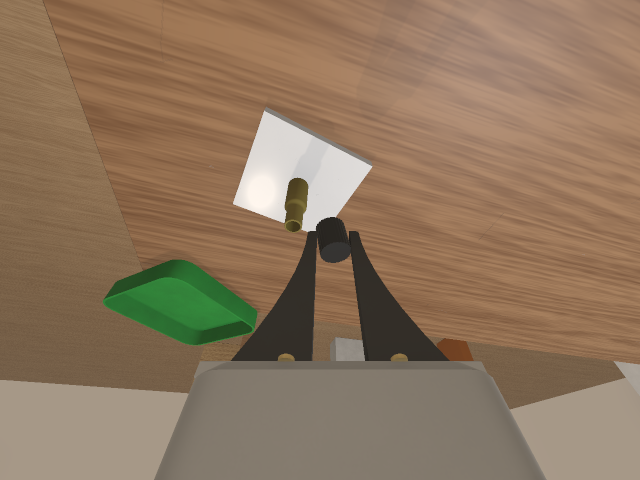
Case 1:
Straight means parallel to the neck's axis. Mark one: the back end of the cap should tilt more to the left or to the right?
left

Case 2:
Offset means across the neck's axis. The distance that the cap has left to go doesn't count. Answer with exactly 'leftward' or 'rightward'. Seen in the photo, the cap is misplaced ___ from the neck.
rightward

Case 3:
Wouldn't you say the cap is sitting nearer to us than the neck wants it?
Yes
